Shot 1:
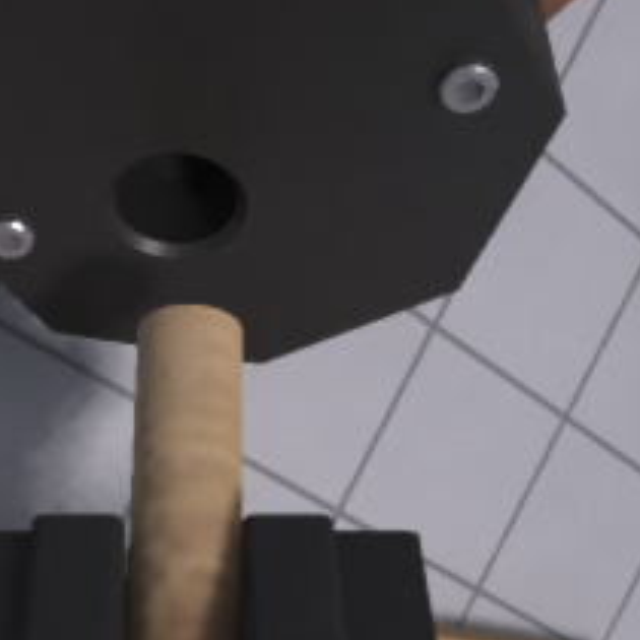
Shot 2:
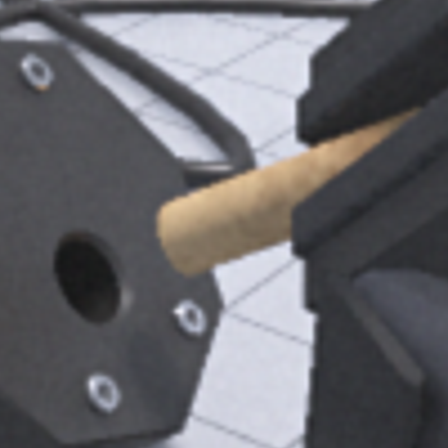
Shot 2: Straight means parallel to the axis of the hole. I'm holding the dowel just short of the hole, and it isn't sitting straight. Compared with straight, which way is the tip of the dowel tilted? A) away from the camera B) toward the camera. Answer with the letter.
B
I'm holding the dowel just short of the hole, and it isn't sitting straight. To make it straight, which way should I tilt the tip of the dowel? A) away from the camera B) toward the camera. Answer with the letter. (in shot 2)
A
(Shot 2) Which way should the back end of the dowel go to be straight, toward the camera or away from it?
Toward the camera, by 5.6°.
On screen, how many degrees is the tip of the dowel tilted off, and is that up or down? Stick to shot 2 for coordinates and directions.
7.3°, up
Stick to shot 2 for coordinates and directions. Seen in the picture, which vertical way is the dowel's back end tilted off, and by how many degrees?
Down, 7.3°
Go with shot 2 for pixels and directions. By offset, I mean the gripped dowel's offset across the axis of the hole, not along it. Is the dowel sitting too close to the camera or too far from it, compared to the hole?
Too far
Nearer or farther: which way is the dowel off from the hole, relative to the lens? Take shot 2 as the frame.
Farther
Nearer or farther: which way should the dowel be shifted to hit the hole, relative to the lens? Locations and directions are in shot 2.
Nearer
